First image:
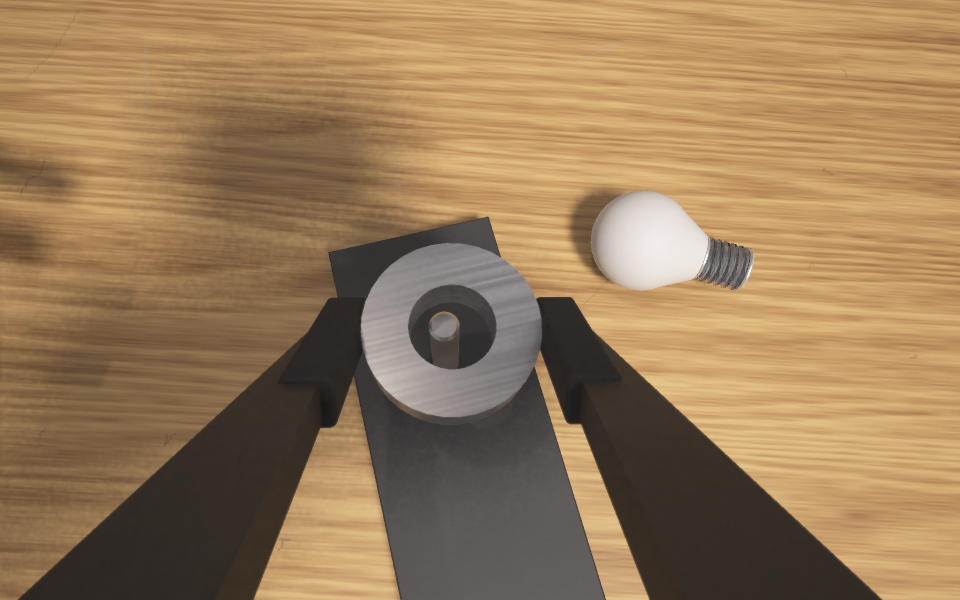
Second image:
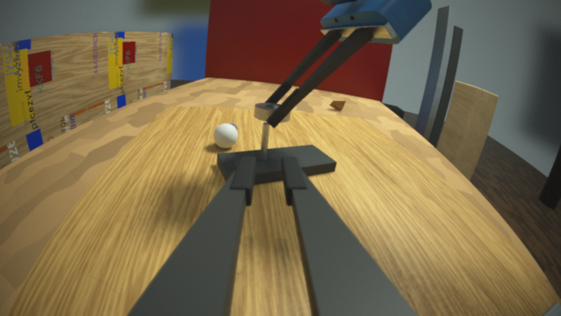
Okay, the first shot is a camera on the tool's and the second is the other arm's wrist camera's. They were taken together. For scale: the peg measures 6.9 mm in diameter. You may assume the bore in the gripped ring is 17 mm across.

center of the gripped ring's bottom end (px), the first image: (451, 340)
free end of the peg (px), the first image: (444, 325)
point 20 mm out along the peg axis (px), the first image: (442, 293)
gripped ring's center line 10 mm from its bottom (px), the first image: (452, 327)
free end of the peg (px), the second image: (266, 123)
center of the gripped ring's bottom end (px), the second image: (271, 117)
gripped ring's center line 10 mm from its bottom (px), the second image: (272, 107)
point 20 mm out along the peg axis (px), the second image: (268, 102)
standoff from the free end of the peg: 5.3 mm
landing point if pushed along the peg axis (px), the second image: (271, 122)
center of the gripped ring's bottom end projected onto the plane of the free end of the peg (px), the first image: (451, 347)

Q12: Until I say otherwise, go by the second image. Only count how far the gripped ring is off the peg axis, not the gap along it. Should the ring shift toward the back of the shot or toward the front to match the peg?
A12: Toward the front

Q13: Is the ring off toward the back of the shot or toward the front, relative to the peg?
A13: Toward the back

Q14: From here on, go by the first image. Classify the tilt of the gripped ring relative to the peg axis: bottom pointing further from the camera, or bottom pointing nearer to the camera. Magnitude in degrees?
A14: further, 1°
